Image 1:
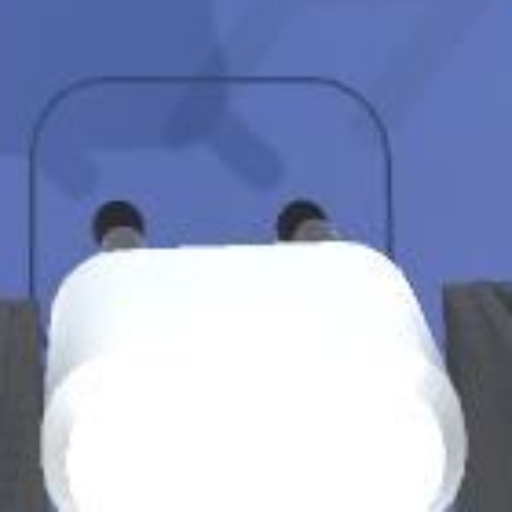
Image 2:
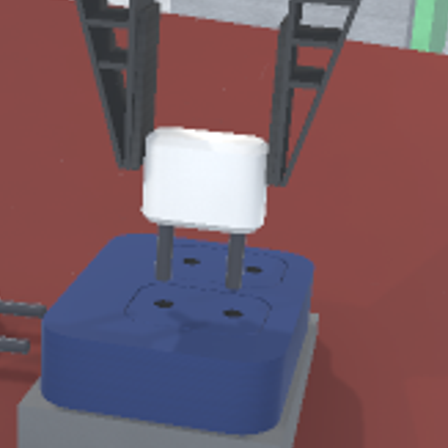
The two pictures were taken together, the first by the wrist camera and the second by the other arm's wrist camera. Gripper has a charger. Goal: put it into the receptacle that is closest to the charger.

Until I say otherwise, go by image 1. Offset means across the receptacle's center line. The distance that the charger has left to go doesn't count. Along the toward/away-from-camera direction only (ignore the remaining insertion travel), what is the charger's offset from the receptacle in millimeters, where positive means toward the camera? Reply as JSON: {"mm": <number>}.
{"mm": 1.3}
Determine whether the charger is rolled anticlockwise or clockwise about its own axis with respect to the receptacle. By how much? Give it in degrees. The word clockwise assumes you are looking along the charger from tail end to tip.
Anticlockwise, 2°
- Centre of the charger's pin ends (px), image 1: (219, 243)
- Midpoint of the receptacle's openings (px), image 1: (210, 227)
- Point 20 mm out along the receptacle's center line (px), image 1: (223, 312)
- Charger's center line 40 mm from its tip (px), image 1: (255, 456)
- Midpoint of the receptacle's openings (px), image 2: (198, 308)
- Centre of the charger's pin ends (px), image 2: (197, 283)
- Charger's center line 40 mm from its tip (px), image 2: (208, 137)
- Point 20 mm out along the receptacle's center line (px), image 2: (203, 238)
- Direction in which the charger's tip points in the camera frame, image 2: [-0.07, 0.94, 0.35]
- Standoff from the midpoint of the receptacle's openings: 7.8 mm
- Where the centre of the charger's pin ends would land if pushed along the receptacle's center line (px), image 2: (195, 310)
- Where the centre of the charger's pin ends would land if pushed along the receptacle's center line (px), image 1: (214, 213)
